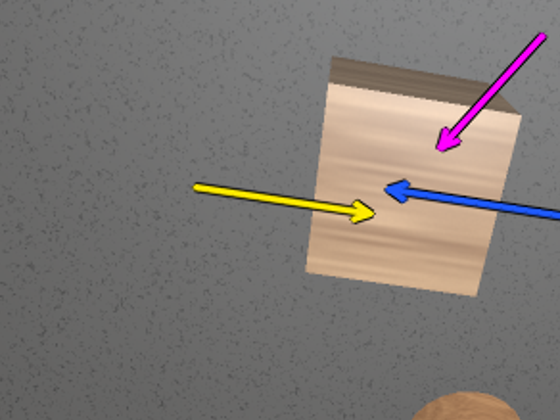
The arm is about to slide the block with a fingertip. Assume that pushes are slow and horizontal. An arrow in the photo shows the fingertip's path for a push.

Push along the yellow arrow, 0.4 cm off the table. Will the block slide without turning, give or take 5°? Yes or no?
No
